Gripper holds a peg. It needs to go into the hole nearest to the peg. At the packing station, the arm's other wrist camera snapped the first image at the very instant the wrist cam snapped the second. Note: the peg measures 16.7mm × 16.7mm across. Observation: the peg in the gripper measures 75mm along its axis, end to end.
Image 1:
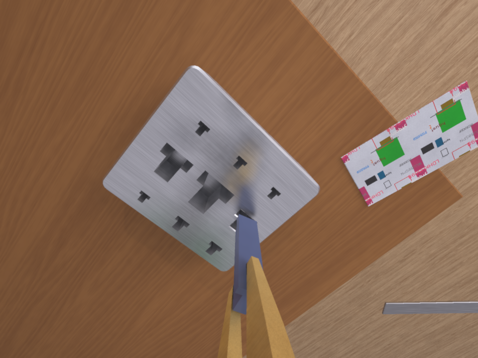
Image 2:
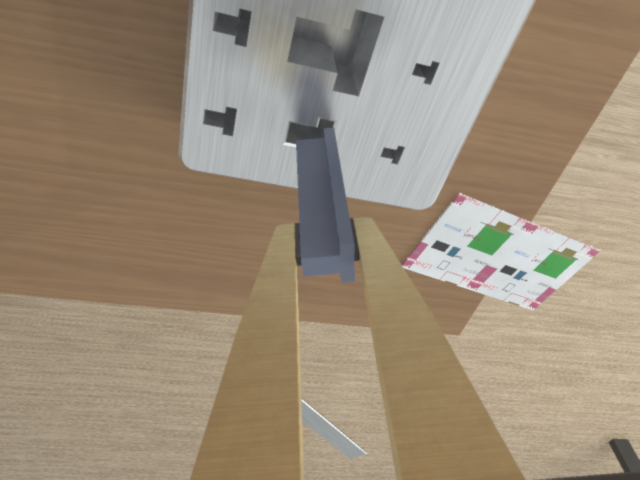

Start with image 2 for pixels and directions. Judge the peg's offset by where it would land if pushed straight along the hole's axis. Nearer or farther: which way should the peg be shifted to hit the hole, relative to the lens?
Nearer
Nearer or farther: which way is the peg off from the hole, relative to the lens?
Farther
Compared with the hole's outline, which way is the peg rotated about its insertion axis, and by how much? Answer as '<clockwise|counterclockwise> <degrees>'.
counterclockwise 18
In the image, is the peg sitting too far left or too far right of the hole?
Right
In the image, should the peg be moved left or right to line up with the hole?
Left
